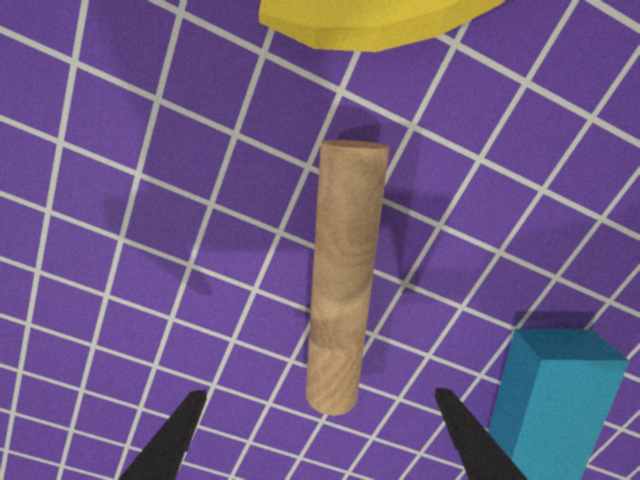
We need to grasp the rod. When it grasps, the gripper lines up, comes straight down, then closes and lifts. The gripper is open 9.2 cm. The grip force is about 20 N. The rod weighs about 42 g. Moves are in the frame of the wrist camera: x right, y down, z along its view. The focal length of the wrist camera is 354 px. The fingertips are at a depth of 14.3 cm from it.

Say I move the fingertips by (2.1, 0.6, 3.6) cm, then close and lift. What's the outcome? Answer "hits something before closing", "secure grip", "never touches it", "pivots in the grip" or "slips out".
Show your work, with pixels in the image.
Open fingertips: (271, 375) and (453, 373)
Their height above the table: 1.4 cm
Way in: clear.
The fingers overlap it by 1.3 cm from their tips.
Width at the pads: 2.6 cm
Once gripped, the pads press on it about 5° from head-on.
Weight: about 42 g
Center of mass: (341, 286), 5.0 cm horizontally from the middle of where it's gripped
The pads can hold that.
Answer: secure grip
